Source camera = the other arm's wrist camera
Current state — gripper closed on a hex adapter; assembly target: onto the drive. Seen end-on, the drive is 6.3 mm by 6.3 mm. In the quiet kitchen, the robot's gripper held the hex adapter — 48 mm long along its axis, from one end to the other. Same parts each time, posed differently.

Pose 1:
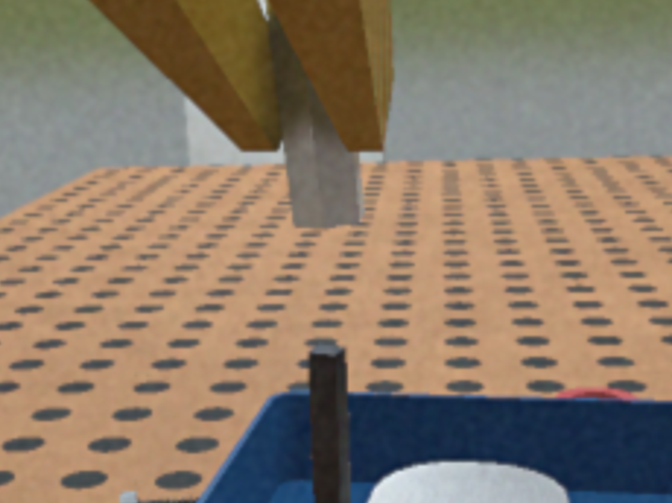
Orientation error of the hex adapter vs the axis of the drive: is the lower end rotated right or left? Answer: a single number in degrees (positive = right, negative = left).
5

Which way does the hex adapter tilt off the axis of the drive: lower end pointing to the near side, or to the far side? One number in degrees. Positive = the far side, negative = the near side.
2

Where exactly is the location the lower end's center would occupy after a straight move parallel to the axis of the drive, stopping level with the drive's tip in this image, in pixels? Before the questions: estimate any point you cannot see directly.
(333, 344)

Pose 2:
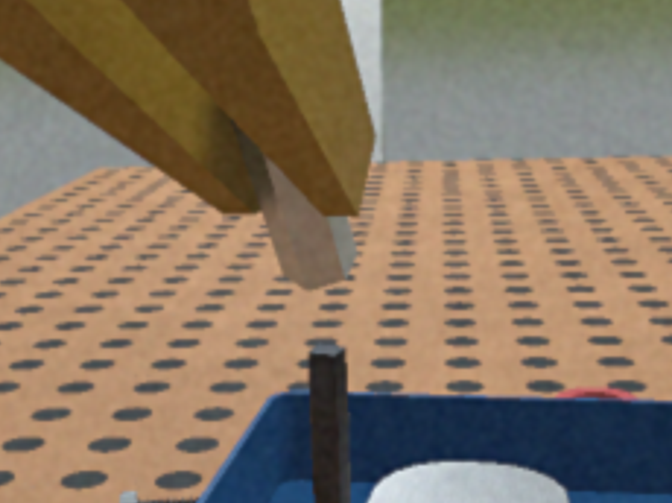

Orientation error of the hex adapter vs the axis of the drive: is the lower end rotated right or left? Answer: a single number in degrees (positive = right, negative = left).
12

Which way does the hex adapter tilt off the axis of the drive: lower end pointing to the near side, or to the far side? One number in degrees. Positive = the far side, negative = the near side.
27

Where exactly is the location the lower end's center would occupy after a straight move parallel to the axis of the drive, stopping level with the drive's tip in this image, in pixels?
(324, 351)

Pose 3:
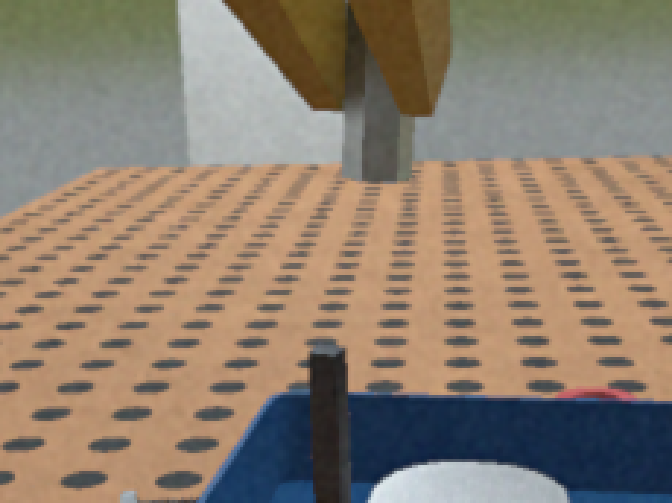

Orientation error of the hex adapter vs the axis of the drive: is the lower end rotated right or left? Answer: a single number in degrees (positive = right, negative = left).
-3

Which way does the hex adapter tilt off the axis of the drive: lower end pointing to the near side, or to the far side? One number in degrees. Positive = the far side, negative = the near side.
-2

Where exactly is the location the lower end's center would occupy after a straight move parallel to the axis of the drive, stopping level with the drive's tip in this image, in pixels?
(379, 311)

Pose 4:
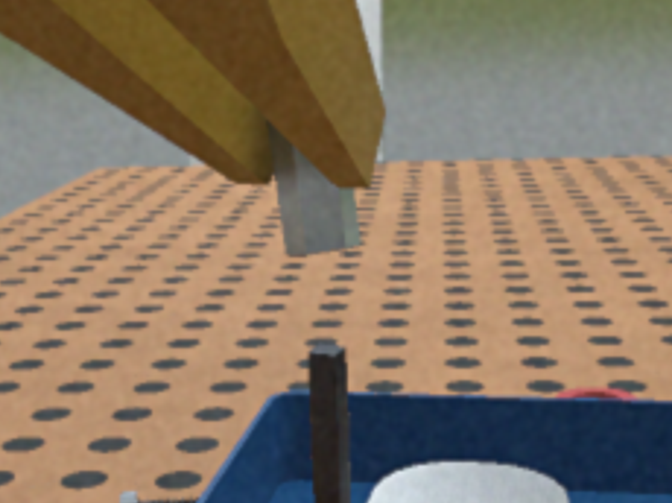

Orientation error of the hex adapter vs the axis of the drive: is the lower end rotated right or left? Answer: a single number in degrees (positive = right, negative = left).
6

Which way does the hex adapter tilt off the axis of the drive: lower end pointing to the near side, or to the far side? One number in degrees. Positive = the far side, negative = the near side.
-8

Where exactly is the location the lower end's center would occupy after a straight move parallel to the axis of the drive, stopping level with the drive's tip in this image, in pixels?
(326, 344)

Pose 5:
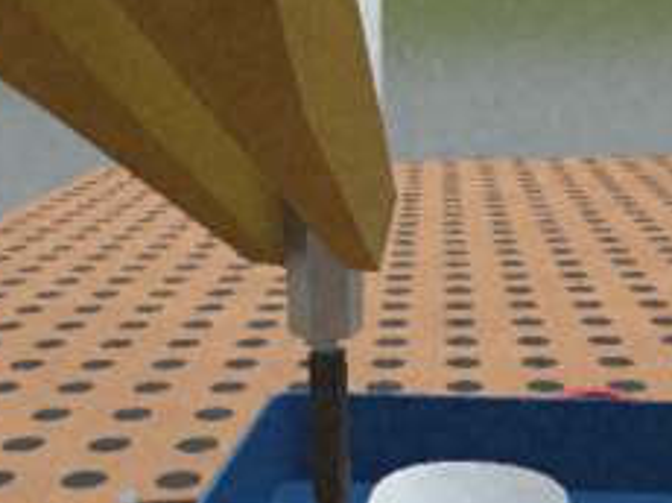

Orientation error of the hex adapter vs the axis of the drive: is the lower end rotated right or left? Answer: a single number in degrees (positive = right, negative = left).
0

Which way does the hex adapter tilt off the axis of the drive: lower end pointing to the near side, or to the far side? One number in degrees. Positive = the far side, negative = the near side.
0

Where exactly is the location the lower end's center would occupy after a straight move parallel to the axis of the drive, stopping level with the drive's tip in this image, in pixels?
(327, 349)

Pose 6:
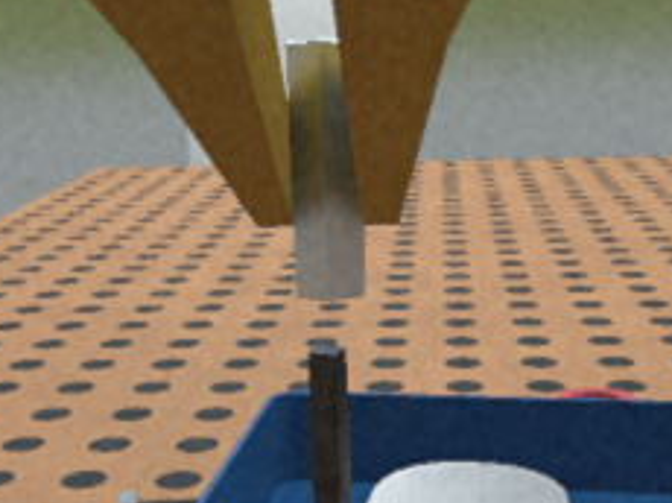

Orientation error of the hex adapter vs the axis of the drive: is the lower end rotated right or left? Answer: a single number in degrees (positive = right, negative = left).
0

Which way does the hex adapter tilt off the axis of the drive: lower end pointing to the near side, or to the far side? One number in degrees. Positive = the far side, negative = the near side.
0

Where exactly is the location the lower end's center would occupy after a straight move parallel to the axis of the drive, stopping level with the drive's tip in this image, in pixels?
(333, 351)

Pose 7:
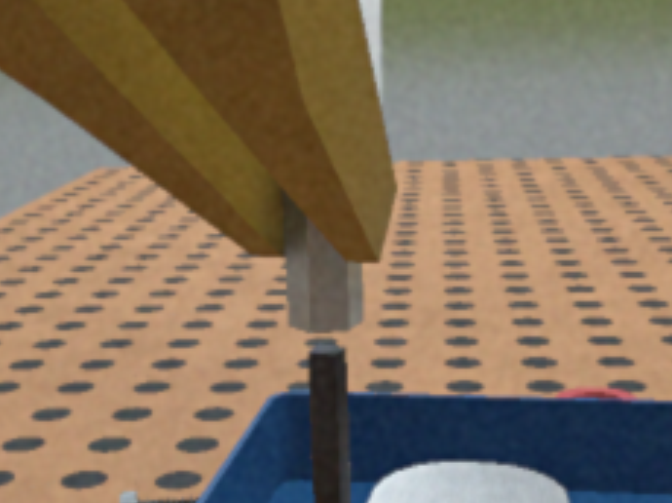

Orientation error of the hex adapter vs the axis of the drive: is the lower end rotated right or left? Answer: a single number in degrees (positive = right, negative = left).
0

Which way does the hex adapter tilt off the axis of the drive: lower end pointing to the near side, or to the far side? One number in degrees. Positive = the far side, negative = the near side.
0

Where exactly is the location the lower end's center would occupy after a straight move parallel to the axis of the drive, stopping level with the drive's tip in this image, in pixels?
(327, 349)

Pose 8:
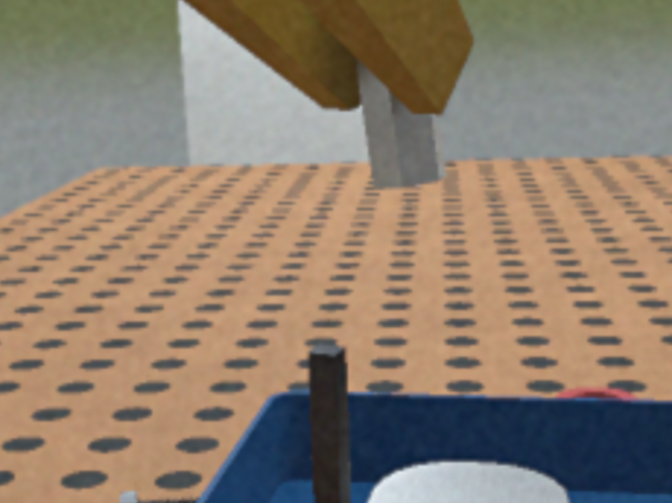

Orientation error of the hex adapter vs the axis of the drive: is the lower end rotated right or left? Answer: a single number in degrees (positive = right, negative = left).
7

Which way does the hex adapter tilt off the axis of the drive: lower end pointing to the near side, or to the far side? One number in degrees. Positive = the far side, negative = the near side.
-2

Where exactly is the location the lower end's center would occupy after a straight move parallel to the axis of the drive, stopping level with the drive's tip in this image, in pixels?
(411, 339)
